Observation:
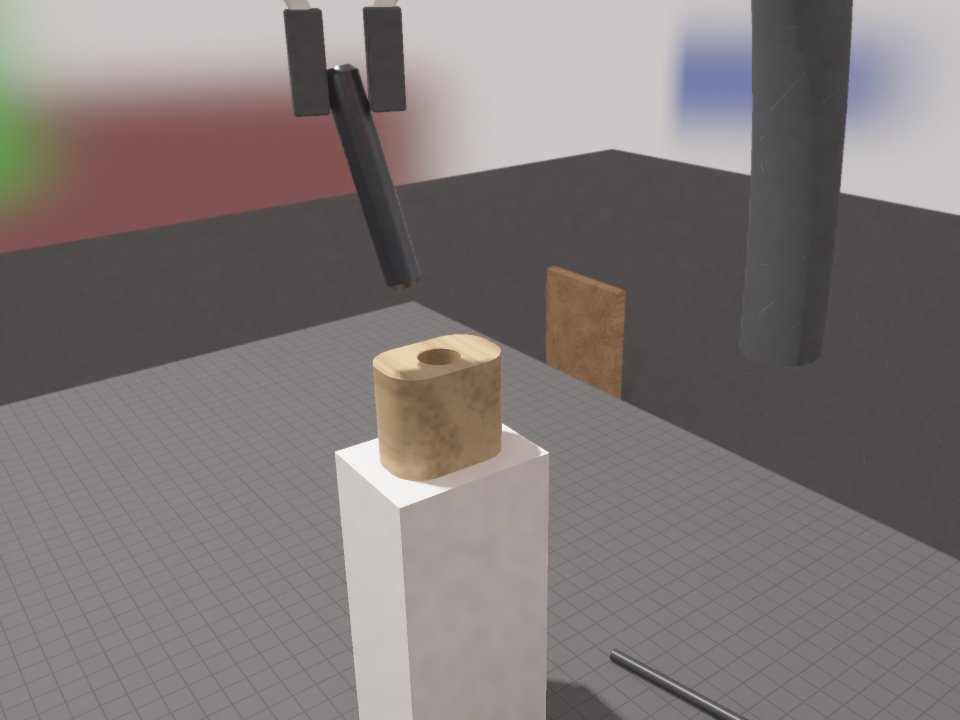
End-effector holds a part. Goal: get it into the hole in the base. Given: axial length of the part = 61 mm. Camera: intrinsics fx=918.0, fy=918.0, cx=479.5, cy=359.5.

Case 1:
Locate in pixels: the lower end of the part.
(405, 286)
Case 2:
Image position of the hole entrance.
(439, 356)
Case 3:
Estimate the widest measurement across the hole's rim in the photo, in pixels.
43
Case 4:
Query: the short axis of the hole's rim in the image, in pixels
17
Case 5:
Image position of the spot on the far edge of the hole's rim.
(438, 347)
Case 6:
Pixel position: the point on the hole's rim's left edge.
(417, 357)
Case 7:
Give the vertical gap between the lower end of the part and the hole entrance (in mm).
22.6
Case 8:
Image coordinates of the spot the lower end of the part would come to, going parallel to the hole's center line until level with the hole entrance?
(409, 360)
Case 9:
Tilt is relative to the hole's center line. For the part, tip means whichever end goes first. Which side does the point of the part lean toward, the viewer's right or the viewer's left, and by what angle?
The viewer's right, 14°
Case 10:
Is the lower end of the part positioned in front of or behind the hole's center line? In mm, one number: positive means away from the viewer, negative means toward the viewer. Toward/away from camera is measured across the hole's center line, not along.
-2.0
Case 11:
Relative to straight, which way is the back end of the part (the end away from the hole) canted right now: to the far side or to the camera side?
Far side
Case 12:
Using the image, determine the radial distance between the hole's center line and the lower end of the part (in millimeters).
8.9
